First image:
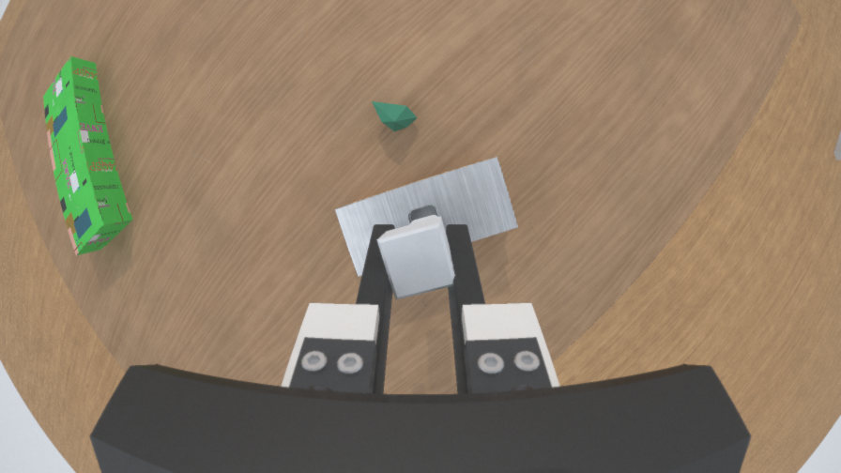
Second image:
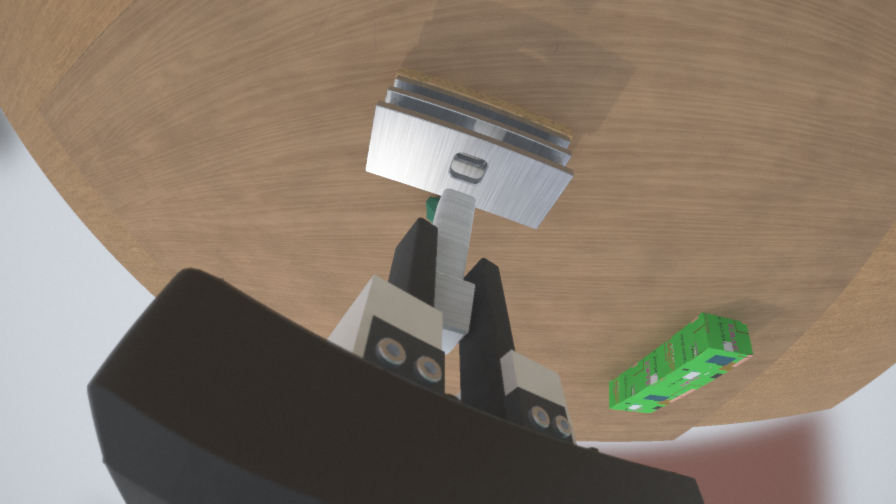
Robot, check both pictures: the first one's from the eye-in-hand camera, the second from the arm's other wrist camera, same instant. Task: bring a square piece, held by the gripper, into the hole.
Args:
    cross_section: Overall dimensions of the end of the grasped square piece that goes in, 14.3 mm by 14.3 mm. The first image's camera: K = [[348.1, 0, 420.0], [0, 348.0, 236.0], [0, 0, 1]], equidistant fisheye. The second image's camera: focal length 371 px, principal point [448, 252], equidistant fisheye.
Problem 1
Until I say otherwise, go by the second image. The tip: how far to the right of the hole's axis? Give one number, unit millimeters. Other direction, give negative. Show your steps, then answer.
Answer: Tip at [456, 203], hole at [468, 169]
Gap along the axis ≈ 27.6 mm
Pushed straight in, it lands at [466, 164]
Its miss has a component of 2.8 px left
Scale that way ≈ 2.1 px/mm
Offset = 2.8 / 2.1 = 1.3 mm
Final answer: -1.3
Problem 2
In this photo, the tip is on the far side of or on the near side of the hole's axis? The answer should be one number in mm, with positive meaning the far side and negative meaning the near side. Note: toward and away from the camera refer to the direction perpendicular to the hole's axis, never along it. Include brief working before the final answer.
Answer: Tip at [456, 203], hole at [468, 169]
Gap along the axis ≈ 27.6 mm
Pushed straight in, it lands at [466, 164]
Its miss has a component of 4.1 px to the near side
Scale that way ≈ 1.63 px/mm
Offset = 4.1 / 1.63 = 2.5 mm
Final answer: -2.5
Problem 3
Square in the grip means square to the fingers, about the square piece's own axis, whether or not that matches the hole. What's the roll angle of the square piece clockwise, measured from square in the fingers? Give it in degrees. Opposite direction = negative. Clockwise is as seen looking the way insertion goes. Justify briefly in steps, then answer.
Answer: Across its tip, its midline runs from [440, 198] to [472, 209]
Square in the fingers, that would run from [442, 195] to [469, 212]
So it's rolled about 16° counterclockwise
Final answer: -16
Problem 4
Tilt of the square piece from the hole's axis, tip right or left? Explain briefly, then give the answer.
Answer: Tip at [456, 203]
30 mm back along its center line: [444, 259]
If it were straight, that would be at [442, 258]
The difference has a component of 2.7 px right
At about 2.71 px/mm, that's 2.7 / 2.71 = 1.0 mm
Its rear end leans asin(1.0 / 30) = 2° that way, so its tip points left
Final answer: Left
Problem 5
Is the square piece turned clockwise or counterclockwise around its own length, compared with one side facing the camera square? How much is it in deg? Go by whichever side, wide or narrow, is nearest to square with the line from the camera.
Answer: Clockwise, 10°
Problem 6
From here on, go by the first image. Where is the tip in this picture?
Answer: [427, 231]
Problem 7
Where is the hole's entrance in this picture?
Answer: [424, 222]
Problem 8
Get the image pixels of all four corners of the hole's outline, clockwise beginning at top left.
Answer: [406, 212], [434, 203], [442, 231], [415, 240]
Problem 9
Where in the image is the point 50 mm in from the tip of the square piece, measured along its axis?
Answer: [420, 254]
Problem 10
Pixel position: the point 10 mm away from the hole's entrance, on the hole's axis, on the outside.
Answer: [424, 224]
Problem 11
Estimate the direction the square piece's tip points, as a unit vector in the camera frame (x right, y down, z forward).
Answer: [0.07, -0.17, 0.98]
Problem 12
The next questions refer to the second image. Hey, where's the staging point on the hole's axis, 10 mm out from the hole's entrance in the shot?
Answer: [464, 182]
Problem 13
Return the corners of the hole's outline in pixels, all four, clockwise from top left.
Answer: [456, 151], [489, 162], [478, 186], [447, 176]
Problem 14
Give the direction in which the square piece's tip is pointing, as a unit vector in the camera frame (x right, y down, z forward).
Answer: [0.16, -0.77, 0.62]
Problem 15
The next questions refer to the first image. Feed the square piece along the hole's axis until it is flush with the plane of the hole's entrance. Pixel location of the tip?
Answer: [428, 225]
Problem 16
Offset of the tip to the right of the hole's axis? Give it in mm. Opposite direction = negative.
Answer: 2.3
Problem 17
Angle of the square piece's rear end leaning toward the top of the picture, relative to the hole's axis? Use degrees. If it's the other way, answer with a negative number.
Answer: -1
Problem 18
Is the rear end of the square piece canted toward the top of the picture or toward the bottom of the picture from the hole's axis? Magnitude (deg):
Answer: Down, 1°
